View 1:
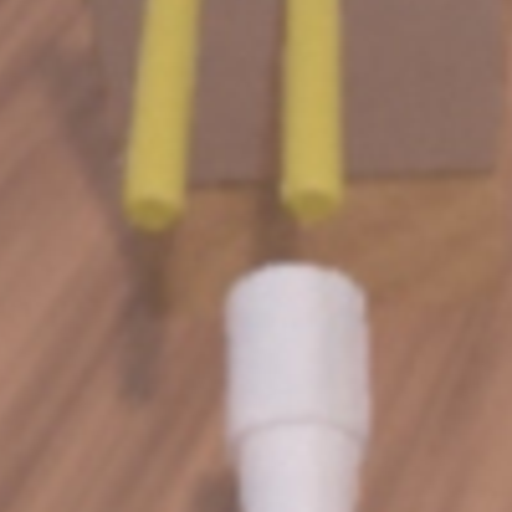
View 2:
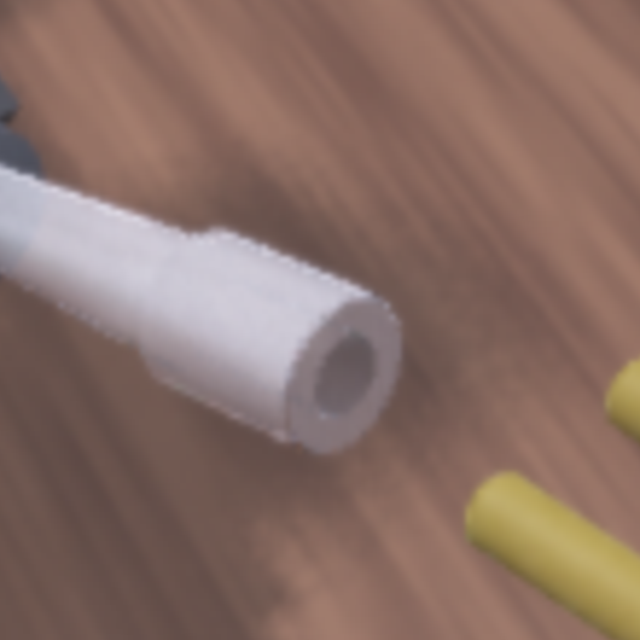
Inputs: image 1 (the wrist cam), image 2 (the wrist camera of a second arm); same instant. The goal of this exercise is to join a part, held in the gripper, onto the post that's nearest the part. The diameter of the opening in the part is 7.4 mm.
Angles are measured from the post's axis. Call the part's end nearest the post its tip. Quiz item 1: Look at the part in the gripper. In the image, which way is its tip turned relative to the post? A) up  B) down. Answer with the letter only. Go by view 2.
A

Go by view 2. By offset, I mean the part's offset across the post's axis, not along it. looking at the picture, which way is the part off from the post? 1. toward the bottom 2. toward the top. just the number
2

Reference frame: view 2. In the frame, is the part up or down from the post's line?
It's up from the line in the frame.

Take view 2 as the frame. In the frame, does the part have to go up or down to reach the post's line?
It has to go down in the frame.

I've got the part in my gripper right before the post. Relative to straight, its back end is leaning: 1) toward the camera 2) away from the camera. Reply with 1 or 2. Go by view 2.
2

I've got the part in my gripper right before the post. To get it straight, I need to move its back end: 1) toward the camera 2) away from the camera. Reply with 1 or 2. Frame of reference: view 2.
1
